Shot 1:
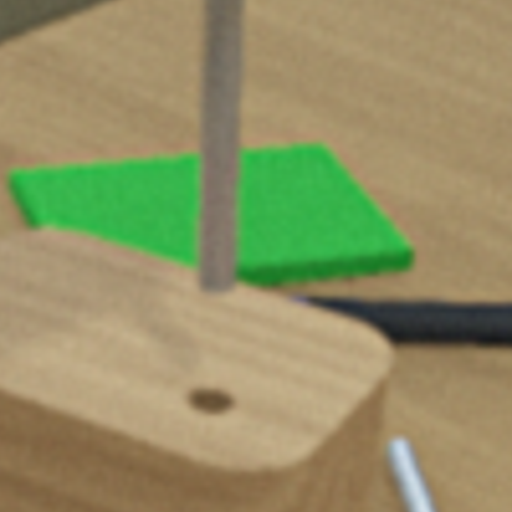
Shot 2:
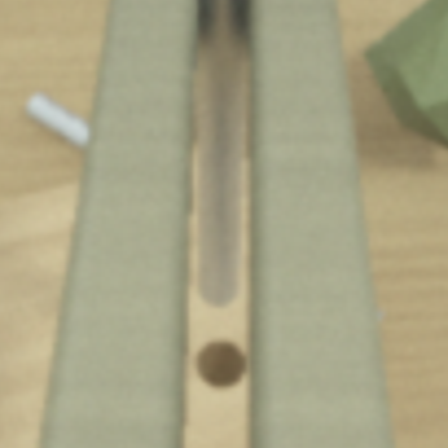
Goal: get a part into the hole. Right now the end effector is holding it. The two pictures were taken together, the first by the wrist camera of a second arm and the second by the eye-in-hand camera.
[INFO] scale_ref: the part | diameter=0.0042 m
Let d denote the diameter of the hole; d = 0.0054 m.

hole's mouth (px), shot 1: [210, 401]
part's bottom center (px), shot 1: [216, 285]
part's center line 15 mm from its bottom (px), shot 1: [219, 152]
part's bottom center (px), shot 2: [218, 288]
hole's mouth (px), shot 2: [221, 364]
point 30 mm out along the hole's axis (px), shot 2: [248, 196]
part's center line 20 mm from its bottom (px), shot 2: [220, 172]
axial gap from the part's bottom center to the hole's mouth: 13.6 mm
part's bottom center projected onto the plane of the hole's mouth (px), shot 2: [208, 358]
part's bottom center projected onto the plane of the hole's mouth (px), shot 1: [205, 394]

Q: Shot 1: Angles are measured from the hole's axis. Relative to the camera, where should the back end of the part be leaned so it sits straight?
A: Toward the camera

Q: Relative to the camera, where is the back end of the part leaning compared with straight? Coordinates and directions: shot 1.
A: Away from the camera

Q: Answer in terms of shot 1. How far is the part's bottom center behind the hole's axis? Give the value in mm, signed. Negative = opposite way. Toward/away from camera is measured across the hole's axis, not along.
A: 1.3

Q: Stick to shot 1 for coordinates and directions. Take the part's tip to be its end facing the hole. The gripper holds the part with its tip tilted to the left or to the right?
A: The tip is tilted to the right.

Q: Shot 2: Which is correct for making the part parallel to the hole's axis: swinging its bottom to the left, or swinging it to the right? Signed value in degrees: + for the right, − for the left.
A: -4

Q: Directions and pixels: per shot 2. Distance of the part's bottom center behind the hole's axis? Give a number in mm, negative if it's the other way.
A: 0.3
